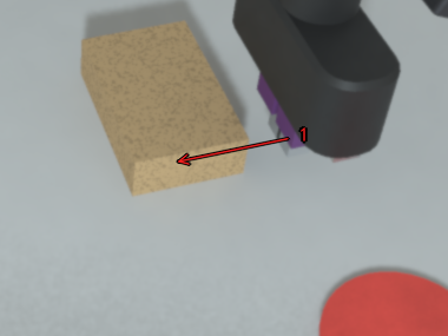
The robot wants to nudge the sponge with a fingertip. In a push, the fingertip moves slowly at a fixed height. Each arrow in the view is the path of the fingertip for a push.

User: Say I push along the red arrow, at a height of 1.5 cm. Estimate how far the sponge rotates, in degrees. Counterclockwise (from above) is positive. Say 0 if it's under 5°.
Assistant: -32

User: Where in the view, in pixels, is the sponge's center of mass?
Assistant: (159, 104)

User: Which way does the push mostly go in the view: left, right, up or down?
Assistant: left
